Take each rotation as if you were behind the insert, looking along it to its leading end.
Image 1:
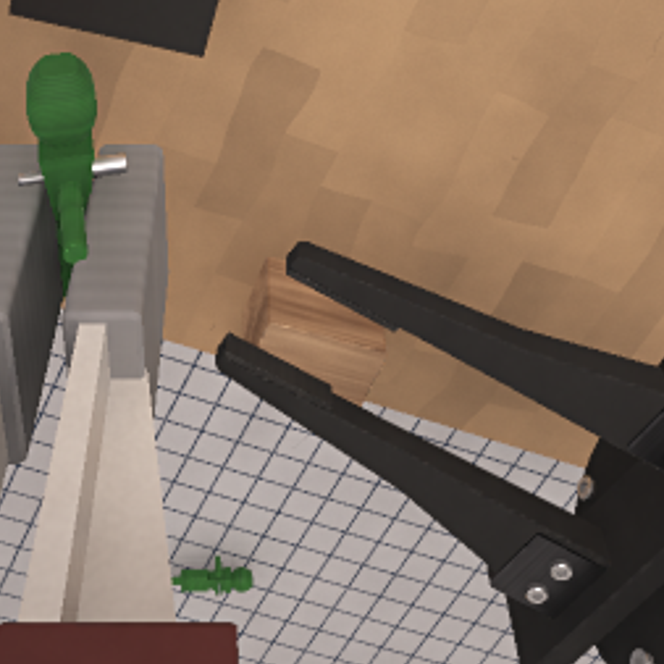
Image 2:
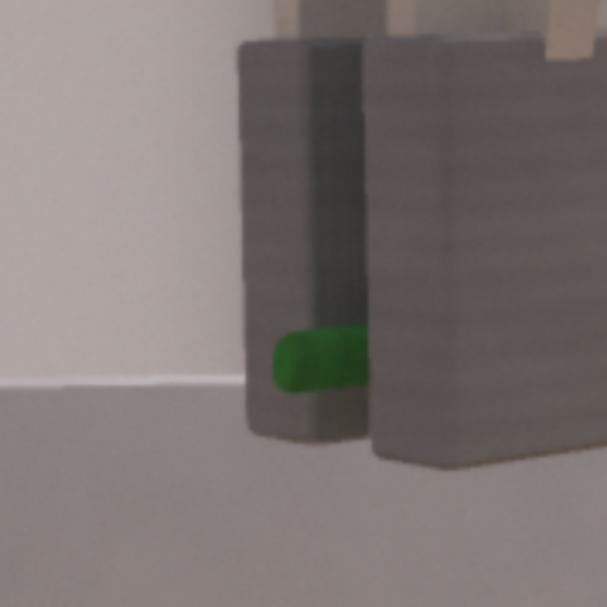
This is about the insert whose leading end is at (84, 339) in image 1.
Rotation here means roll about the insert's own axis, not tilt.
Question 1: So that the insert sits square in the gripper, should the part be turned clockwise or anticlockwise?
clockwise
